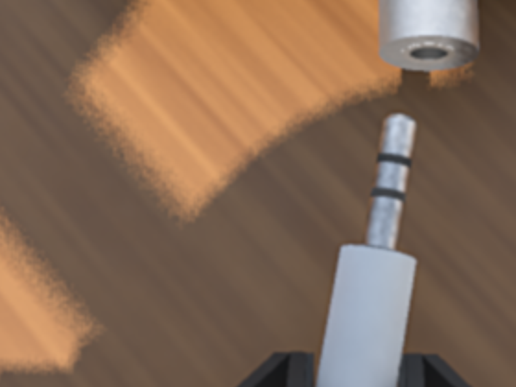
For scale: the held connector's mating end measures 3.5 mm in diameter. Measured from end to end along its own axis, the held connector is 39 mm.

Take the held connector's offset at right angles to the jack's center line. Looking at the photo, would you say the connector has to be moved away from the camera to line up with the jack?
Yes
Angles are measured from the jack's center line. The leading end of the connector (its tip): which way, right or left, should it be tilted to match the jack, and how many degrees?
Left, 9.3°
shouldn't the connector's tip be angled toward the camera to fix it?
no
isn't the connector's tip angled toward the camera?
yes
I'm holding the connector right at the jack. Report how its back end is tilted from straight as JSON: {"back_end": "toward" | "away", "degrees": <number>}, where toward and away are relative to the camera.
{"back_end": "away", "degrees": 2.2}
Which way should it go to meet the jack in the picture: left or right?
Right
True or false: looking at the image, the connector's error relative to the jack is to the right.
False
